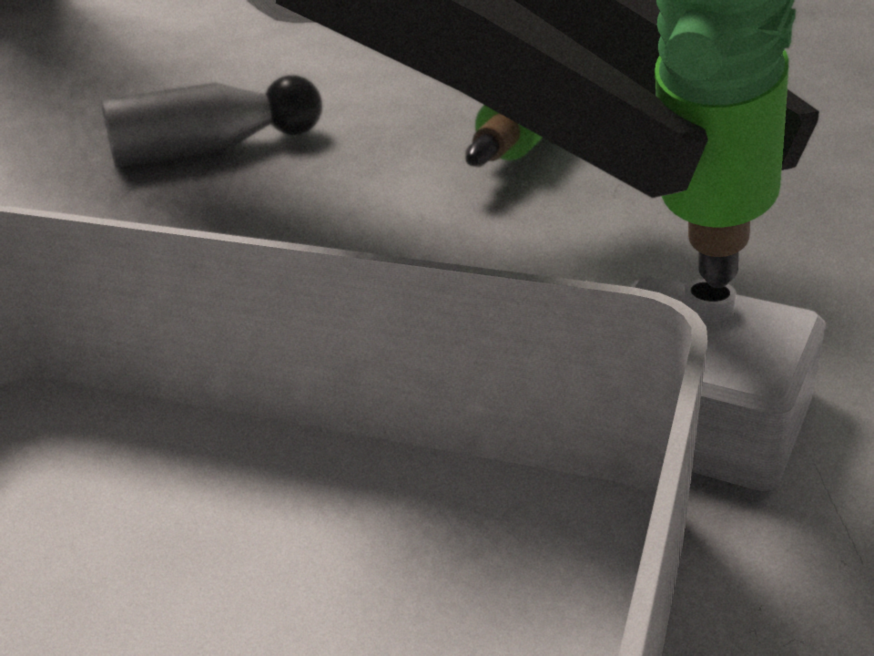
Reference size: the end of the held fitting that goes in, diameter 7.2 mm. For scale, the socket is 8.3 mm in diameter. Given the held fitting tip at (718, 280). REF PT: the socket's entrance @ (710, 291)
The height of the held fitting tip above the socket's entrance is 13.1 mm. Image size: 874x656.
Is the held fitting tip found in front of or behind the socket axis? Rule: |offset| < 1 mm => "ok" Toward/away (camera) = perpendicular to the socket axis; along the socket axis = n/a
in front
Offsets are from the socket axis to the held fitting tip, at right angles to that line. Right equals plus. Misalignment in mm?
1 mm
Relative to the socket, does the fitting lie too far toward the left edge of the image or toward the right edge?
It lies too far toward the right edge.
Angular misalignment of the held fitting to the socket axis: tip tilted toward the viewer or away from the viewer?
away
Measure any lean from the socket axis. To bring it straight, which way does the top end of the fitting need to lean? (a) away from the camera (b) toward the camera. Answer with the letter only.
a
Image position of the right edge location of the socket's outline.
(730, 293)
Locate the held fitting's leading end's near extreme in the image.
(717, 287)
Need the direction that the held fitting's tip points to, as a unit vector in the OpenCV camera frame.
[0.19, 0.63, 0.75]
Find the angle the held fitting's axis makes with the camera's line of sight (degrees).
41
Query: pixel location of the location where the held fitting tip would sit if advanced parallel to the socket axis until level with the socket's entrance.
(711, 337)
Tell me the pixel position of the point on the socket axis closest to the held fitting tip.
(716, 236)
